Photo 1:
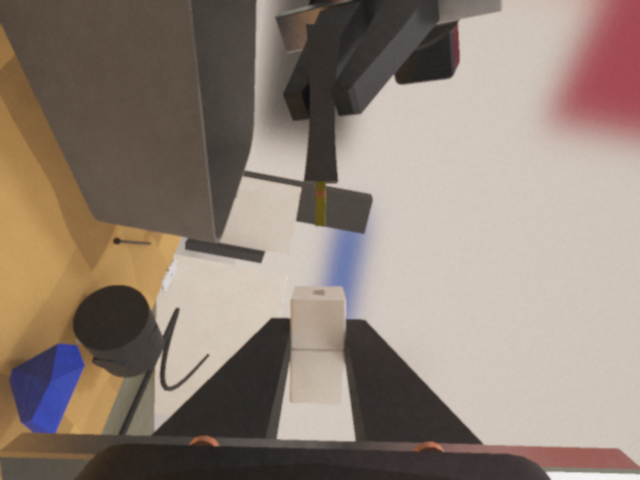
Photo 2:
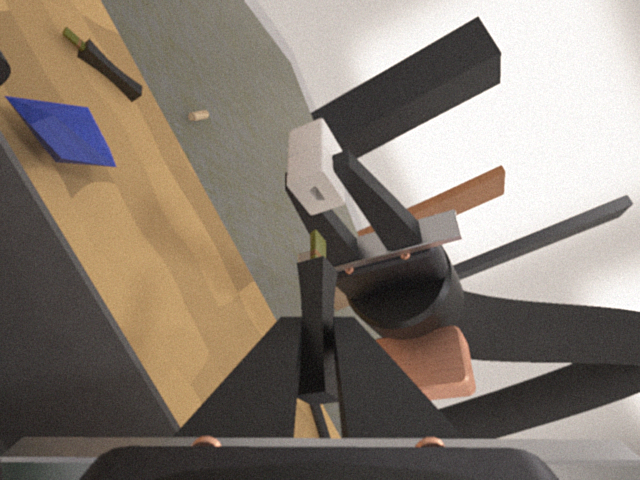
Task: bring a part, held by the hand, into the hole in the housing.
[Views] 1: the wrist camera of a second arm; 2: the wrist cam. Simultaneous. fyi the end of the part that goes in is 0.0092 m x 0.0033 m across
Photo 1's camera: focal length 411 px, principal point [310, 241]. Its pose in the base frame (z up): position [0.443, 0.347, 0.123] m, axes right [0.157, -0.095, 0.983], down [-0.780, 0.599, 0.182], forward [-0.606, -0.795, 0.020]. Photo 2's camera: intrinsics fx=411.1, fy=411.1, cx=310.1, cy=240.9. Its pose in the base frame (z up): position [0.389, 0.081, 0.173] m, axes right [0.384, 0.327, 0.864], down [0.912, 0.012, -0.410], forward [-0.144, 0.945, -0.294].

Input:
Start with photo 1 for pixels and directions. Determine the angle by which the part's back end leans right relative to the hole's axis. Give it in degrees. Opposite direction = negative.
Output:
0
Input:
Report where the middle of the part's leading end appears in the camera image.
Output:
[320, 226]
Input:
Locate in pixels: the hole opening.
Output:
[318, 292]
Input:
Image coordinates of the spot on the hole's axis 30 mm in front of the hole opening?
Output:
[319, 202]
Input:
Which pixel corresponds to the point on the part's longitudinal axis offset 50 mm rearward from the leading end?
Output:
[322, 71]
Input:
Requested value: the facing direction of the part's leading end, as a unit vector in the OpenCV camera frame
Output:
[-0.02, 1.00, 0.07]
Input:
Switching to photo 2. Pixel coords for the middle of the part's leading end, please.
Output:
[317, 236]
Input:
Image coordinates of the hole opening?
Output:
[316, 194]
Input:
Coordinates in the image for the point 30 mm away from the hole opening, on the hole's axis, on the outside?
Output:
[316, 252]
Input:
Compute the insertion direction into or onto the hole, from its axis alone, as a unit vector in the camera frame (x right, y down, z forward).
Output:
[0.01, -0.81, 0.58]
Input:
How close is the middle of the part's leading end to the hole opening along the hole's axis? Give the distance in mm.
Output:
22 mm
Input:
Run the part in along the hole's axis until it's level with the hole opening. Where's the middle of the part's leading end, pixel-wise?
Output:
[317, 194]
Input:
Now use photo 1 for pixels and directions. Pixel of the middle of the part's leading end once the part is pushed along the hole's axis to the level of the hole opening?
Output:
[318, 292]
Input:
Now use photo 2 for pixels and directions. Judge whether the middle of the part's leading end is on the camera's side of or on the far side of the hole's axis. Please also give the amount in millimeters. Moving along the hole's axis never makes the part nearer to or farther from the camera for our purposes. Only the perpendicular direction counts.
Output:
0 mm
